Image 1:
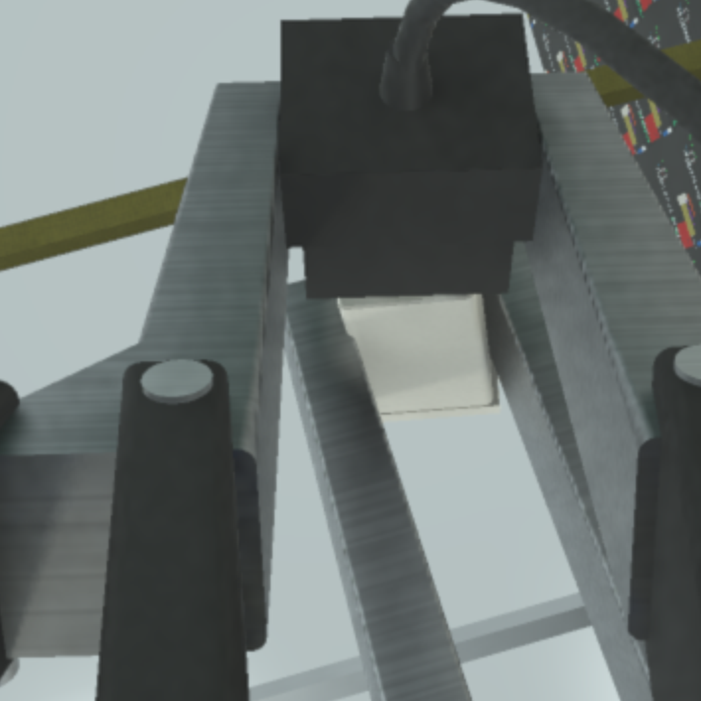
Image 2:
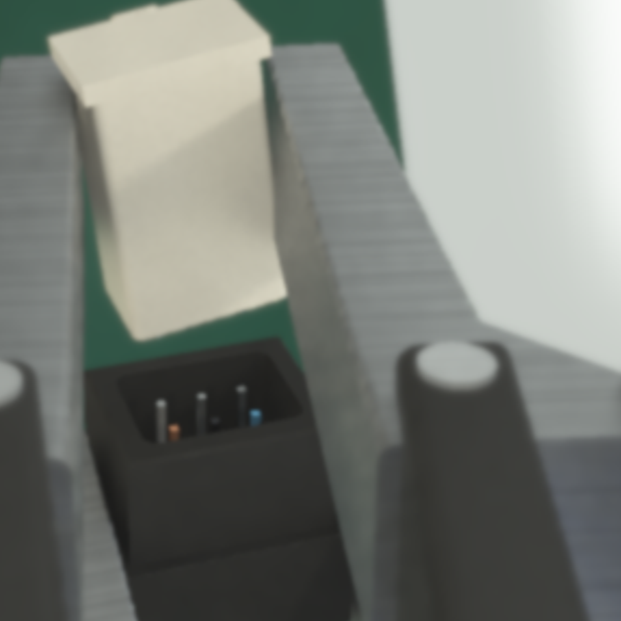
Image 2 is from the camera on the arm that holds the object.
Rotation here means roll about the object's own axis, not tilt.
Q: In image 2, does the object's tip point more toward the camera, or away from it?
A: away
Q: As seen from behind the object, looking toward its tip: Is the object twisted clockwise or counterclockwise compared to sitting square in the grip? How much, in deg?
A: counterclockwise, 16°
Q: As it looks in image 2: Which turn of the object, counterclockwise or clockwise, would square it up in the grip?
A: clockwise
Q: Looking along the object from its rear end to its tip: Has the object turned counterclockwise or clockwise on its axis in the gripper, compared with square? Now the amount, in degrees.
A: counterclockwise, 16°
